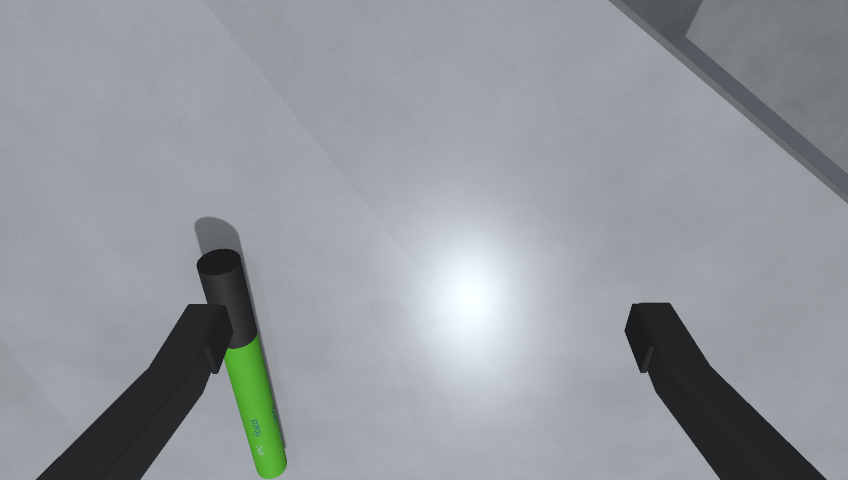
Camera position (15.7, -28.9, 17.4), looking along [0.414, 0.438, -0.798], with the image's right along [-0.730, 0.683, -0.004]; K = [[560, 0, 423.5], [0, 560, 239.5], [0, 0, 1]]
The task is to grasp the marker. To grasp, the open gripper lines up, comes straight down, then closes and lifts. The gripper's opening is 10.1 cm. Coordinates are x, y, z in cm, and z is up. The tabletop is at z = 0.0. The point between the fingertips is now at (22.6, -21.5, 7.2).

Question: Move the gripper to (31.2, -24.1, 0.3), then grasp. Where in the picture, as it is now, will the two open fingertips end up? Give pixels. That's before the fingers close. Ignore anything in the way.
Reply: (97, 263) and (351, 262)

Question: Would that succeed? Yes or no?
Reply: Yes

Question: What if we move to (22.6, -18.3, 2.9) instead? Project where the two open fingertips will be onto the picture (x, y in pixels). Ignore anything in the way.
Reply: (342, 276) and (640, 275)

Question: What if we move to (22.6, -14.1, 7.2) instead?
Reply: (427, 441) and (752, 441)
